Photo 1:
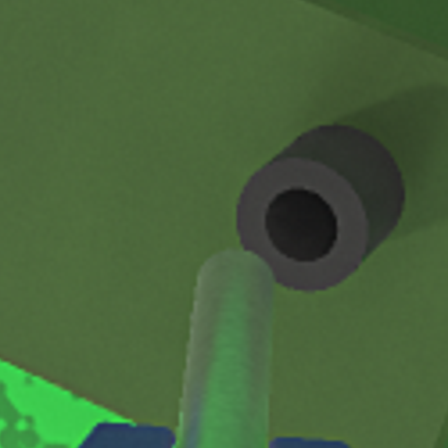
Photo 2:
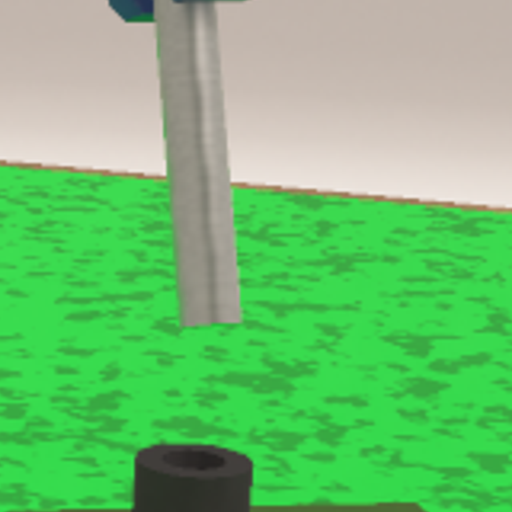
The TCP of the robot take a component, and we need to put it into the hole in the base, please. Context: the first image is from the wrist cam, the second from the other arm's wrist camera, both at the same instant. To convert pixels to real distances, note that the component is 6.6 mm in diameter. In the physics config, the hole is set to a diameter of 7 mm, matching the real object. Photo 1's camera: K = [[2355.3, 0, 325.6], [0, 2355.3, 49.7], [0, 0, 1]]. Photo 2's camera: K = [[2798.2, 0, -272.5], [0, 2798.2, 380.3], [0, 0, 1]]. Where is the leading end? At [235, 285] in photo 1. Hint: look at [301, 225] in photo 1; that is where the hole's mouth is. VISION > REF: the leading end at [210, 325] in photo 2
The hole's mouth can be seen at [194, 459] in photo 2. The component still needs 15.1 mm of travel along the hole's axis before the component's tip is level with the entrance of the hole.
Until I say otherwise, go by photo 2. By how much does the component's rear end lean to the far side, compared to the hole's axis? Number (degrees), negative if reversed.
17

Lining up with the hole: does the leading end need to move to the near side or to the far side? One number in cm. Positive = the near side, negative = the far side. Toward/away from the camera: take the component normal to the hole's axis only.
-0.02

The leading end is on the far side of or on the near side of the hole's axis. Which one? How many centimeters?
near side, 0.02 cm

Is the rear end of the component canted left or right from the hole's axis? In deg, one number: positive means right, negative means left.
-8

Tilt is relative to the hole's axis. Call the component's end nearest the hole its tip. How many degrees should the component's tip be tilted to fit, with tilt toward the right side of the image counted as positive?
-8°
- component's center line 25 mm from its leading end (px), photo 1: [224, 418]
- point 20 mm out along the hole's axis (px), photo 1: [220, 299]
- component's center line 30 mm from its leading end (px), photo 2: [188, 46]
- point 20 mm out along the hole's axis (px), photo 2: [206, 280]
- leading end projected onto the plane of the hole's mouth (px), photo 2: [201, 460]
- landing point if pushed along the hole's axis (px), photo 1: [295, 229]
